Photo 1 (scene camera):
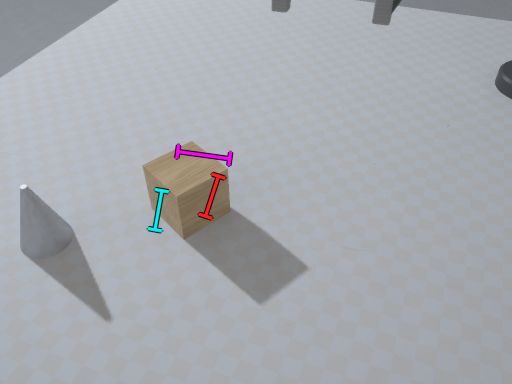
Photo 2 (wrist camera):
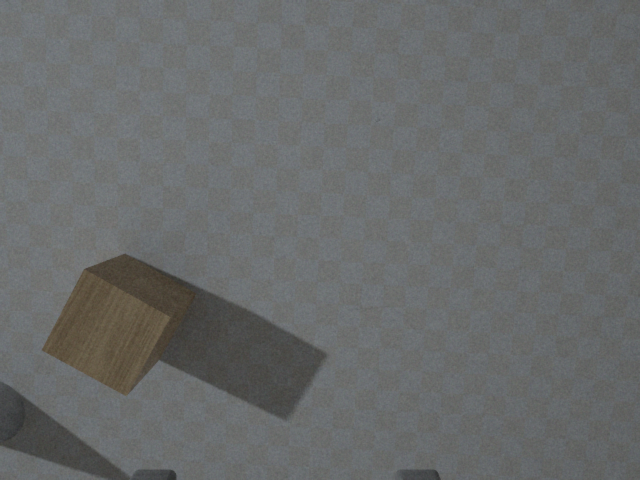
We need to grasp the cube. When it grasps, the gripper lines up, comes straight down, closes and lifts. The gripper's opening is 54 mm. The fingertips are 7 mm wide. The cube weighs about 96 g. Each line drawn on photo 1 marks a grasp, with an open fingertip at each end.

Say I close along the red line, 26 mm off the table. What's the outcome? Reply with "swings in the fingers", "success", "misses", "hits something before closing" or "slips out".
slips out
